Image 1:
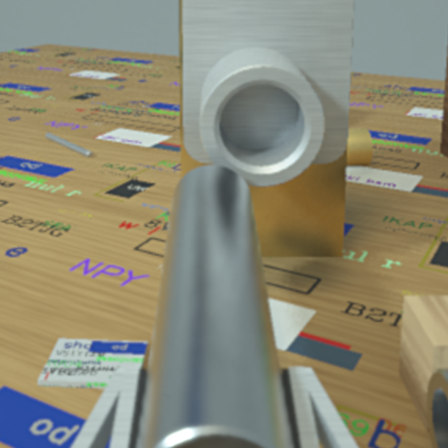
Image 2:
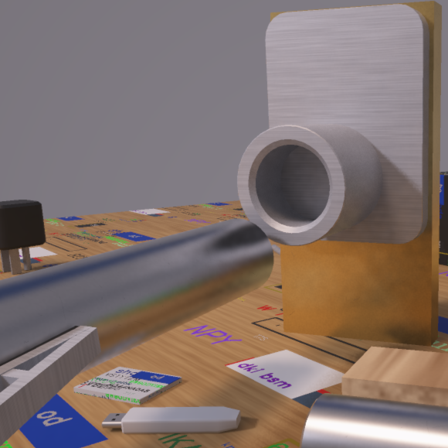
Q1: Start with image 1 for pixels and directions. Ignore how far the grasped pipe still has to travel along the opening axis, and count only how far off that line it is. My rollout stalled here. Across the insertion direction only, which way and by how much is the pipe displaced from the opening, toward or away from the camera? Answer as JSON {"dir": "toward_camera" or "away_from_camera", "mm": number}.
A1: {"dir": "away_from_camera", "mm": 23.2}

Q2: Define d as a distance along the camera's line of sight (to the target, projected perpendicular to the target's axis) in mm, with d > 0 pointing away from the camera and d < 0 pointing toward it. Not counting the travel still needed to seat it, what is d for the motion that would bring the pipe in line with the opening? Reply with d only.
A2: -23.2

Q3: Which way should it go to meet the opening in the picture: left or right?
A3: Right

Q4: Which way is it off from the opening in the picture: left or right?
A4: Left
